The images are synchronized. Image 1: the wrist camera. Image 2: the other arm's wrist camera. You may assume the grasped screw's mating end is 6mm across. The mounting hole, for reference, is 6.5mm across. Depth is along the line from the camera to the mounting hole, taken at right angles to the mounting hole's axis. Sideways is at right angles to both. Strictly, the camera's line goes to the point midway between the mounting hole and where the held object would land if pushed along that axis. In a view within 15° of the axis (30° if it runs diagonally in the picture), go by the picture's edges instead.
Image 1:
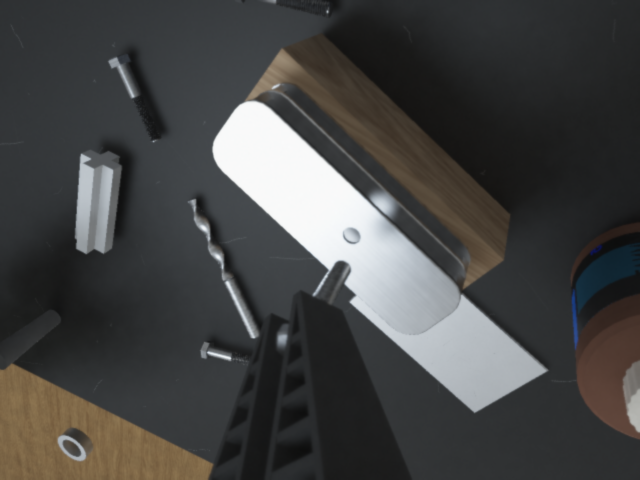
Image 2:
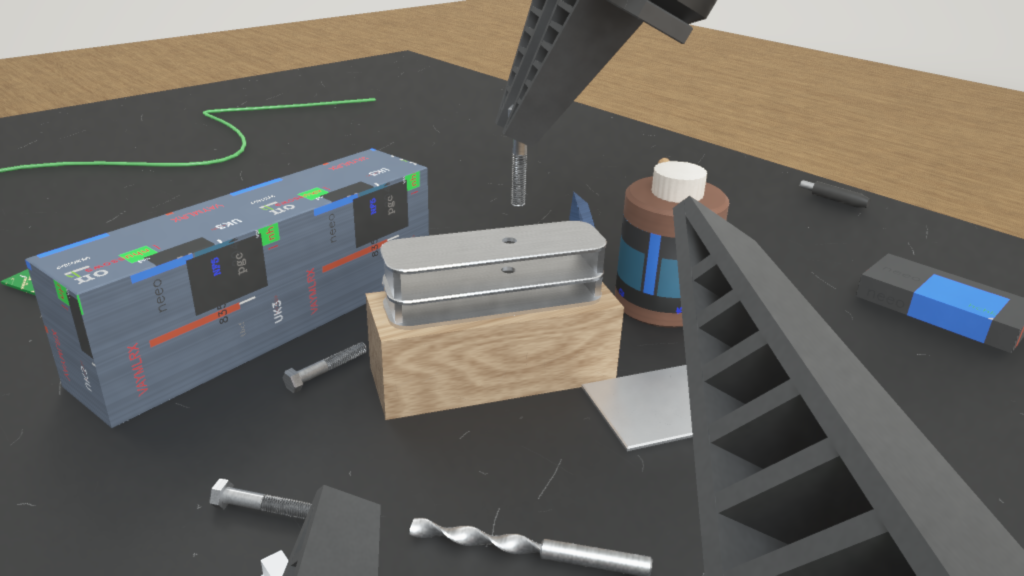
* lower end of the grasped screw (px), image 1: (342, 267)
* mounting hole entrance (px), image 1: (351, 235)
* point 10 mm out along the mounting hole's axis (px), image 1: (342, 249)
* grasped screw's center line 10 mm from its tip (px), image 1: (332, 284)
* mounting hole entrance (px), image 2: (509, 240)
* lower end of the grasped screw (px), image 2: (518, 203)
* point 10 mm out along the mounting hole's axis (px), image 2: (510, 219)
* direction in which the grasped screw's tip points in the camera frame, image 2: [-0.02, 0.89, 0.46]
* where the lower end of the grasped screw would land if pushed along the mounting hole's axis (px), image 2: (516, 239)
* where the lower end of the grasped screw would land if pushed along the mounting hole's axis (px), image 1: (358, 243)
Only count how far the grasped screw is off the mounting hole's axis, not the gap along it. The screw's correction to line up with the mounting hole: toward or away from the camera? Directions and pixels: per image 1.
Toward
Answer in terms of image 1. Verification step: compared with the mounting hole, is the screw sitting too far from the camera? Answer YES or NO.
YES
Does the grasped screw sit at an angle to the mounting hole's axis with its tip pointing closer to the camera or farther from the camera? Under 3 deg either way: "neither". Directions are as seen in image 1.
neither
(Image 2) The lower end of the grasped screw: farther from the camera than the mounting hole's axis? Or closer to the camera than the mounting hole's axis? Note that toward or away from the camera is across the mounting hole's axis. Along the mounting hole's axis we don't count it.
farther
